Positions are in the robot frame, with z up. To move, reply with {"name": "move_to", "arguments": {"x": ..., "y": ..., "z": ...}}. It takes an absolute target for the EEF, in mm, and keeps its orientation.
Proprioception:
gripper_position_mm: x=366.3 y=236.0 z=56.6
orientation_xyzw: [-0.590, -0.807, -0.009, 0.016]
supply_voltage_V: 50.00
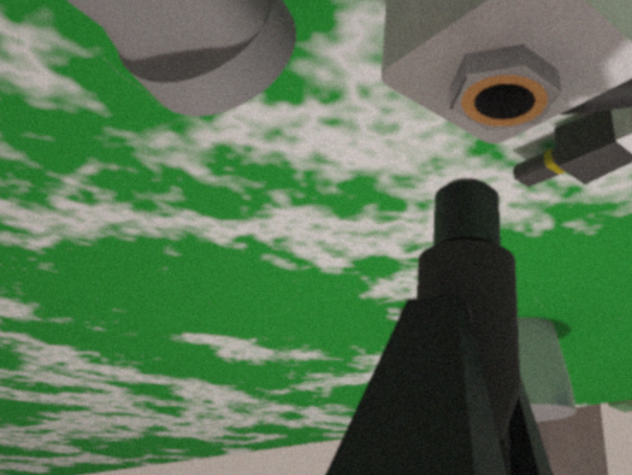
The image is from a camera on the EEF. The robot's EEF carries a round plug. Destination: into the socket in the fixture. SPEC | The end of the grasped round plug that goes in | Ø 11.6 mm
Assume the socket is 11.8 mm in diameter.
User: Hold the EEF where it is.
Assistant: {"name": "move_to", "arguments": {"x": 366.3, "y": 236.0, "z": 56.6}}
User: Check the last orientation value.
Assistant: [-0.590, -0.807, -0.009, 0.016]
